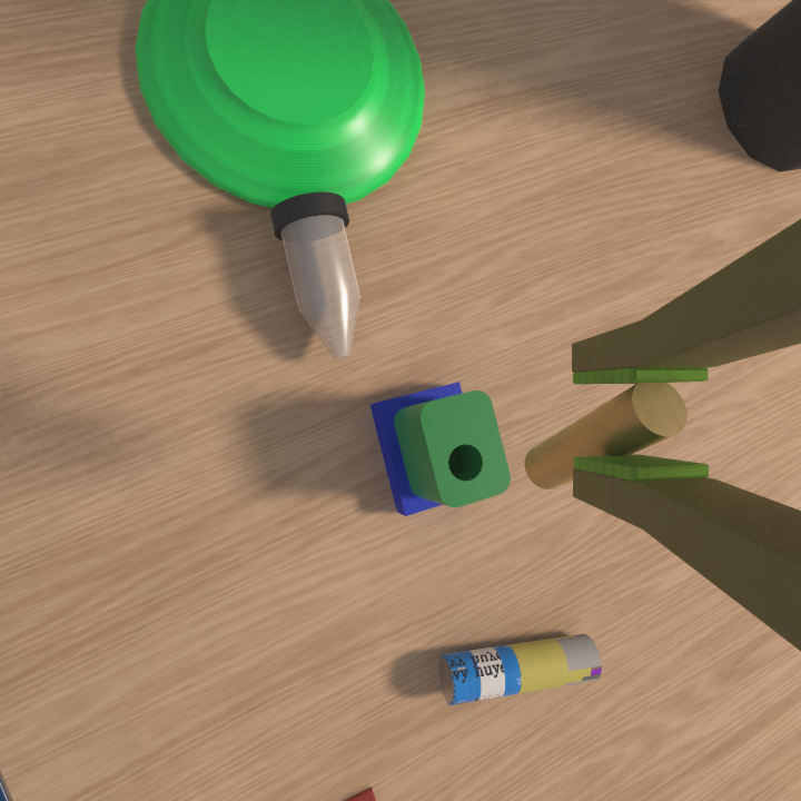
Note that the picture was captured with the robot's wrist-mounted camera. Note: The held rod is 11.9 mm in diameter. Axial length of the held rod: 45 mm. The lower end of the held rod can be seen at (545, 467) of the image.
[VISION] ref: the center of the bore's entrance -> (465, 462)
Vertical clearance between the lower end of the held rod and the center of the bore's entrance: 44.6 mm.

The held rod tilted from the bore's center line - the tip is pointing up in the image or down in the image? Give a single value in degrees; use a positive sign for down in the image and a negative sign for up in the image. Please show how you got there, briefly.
Tip at (545, 467)
30 mm back along its center line: (613, 431)
If it were straight, that would be at (618, 473)
The difference has a component of 41.3 px up in the image
At about 4.73 px/mm, that's 41.3 / 4.73 = 8.7 mm
Its rear end leans asin(8.7 / 30) = 17° that way, so its tip points down in the image
=> 17

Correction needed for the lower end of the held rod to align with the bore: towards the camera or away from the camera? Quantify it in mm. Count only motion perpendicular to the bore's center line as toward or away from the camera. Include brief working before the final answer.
Tip at (545, 467), bore at (465, 462)
Gap along the axis ≈ 44.6 mm
Pushed straight in, it lands at (478, 461)
Its miss has a component of 12.5 px away from the camera
Scale that way ≈ 2.76 px/mm
Offset = 12.5 / 2.76 = 4.5 mm
=> towards, 4.5 mm
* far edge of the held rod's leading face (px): (565, 468)
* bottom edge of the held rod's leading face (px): (547, 489)
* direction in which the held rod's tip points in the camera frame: [-0.25, 0.36, 0.90]
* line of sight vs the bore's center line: 22°
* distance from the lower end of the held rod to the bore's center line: 4.6 mm
